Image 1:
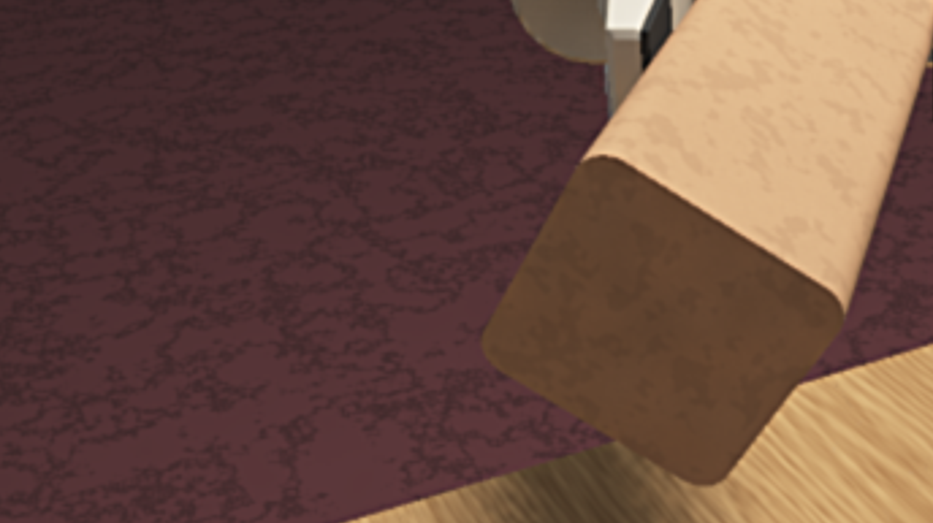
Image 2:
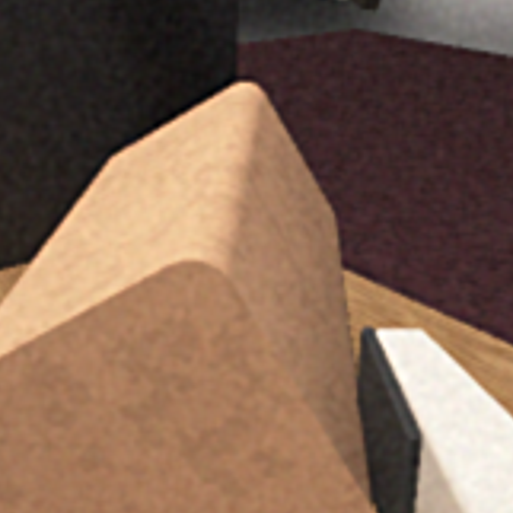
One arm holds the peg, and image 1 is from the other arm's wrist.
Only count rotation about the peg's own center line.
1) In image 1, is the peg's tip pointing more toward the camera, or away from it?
Toward
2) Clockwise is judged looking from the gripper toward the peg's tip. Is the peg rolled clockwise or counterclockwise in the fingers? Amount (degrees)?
Counterclockwise, 32°
